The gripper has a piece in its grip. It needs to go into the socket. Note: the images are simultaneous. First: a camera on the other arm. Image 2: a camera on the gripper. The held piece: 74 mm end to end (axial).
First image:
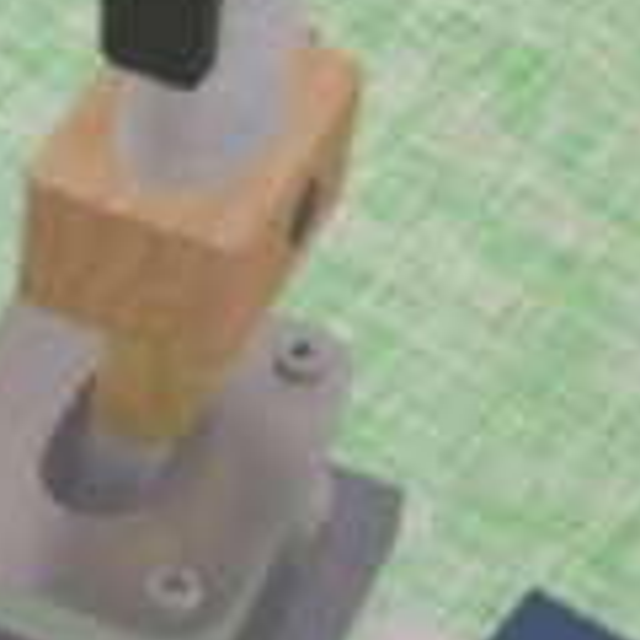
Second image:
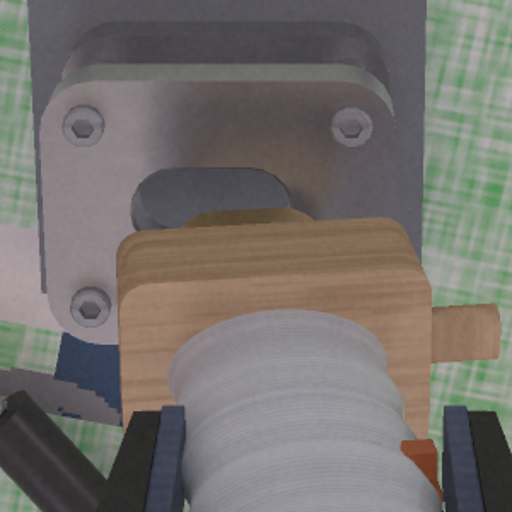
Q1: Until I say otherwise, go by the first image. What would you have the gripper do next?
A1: Tilt the piece's rear end 3.0° left and 7.4° towards the camera, pivoting on its tip. Shift the piece 4.0 mm left and 3.2 mm towards the camera. Then push it straight in.

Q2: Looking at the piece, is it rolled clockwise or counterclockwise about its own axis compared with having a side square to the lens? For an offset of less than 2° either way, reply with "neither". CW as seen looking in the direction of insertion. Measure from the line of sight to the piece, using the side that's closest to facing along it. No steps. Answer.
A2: Clockwise
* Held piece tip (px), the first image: (160, 389)
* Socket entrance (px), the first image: (114, 438)
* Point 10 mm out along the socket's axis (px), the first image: (119, 368)
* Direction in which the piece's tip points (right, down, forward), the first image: [-0.12, 0.69, 0.71]
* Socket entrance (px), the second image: (212, 211)
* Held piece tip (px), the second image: (247, 244)
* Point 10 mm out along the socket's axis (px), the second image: (207, 244)
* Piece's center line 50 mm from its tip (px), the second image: (301, 464)
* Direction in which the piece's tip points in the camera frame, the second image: [-0.14, -0.28, 0.95]
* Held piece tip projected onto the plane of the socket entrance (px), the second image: (248, 231)
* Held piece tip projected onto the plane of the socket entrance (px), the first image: (158, 416)

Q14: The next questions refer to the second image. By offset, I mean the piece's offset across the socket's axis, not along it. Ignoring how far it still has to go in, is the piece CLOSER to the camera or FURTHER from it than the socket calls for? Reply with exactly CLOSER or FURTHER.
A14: FURTHER

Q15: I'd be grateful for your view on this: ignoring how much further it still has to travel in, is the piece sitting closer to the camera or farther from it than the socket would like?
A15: farther

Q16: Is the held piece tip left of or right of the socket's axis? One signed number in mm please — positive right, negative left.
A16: 4.7

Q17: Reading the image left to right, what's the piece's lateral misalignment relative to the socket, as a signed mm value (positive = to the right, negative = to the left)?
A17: +4.7 mm
